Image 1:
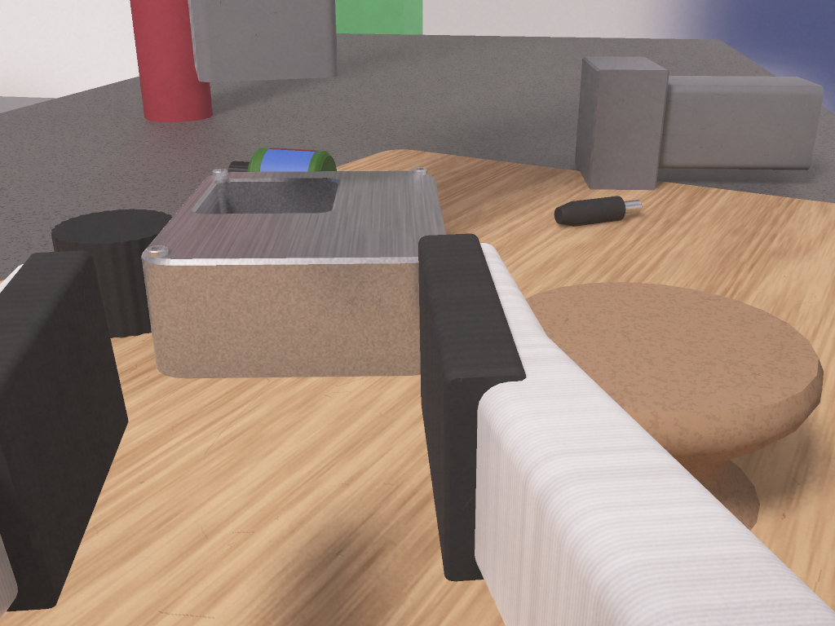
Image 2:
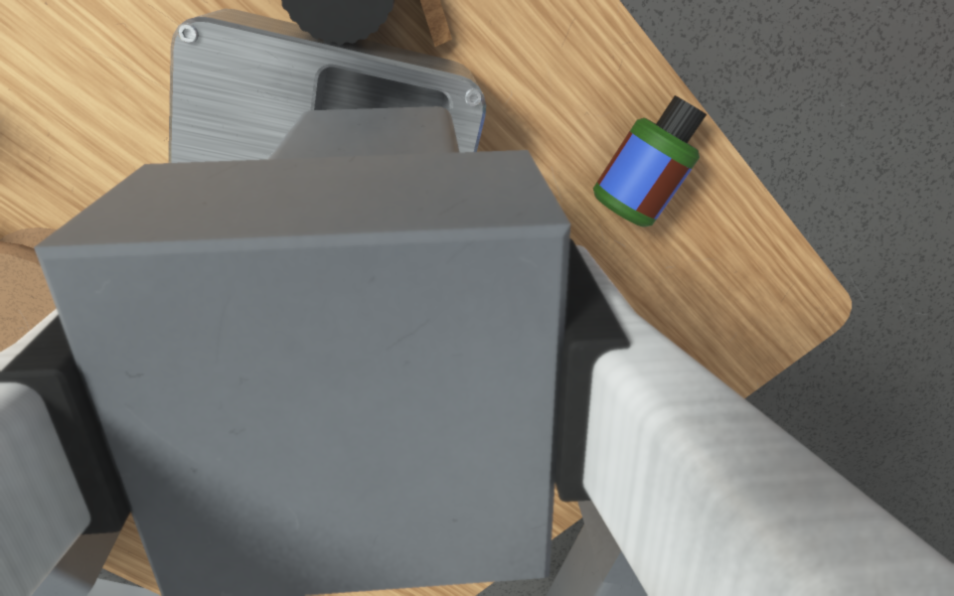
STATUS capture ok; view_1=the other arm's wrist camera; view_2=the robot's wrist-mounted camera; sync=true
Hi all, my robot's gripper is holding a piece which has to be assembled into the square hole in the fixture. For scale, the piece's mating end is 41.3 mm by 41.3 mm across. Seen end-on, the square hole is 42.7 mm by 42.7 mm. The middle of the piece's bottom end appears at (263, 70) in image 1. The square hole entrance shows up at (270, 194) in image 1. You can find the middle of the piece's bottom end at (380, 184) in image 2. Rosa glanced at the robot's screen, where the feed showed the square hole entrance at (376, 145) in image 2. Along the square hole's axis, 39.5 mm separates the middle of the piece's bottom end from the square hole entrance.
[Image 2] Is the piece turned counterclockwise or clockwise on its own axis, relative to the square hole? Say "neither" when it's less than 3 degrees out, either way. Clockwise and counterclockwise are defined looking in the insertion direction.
Counterclockwise
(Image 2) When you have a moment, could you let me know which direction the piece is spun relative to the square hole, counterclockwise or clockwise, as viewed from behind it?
Counterclockwise
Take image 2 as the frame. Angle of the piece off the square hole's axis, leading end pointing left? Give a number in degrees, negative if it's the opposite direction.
-0.9
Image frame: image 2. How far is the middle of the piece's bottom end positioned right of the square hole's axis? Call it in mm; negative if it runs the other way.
+2.7
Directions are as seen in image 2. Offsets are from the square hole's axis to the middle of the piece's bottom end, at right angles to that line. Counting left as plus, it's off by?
-2.7 mm
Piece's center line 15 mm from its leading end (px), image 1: (260, 20)
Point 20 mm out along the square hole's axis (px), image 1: (266, 134)
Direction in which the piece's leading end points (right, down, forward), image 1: [0.00, 0.91, 0.41]
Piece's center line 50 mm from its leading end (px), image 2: (368, 257)
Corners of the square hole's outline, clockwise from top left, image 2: (319, 64), (452, 94), (426, 216), (303, 193)
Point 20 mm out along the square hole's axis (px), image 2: (373, 162)
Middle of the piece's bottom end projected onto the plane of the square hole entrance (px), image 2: (384, 147)
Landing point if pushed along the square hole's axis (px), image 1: (272, 192)
